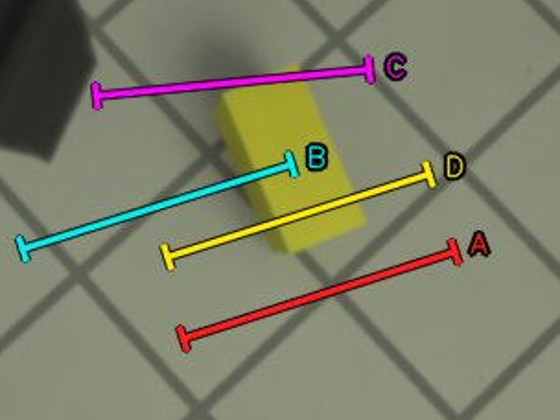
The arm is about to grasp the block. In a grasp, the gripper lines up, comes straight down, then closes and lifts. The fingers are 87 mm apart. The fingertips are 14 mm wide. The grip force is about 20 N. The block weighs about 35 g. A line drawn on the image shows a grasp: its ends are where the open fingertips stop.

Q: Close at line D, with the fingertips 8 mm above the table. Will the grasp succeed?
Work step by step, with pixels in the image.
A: Open fingertips: [167, 257] and [429, 174]
Way in: clear.
The fingers overlap it by 25 mm from their tips.
Width at the pads: 23 mm
Once gripped, the pads press on it head-on.
Weight: about 35 g
Center of mass: [283, 163], 17 mm horizontally from the middle of where it's gripped
The pads can hold that.
Answer: Yes
